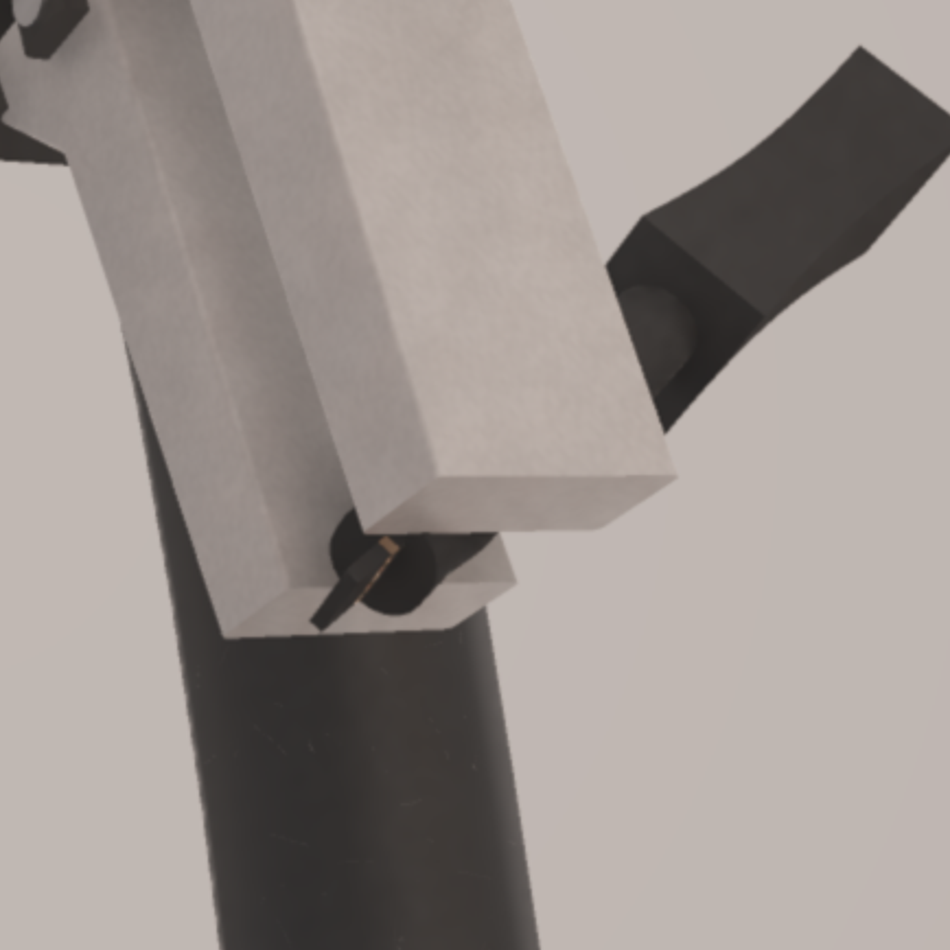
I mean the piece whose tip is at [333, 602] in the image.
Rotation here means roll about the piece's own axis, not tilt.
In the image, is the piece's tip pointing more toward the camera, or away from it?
Toward

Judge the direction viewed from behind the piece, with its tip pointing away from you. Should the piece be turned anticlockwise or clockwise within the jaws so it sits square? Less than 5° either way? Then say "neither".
Anticlockwise
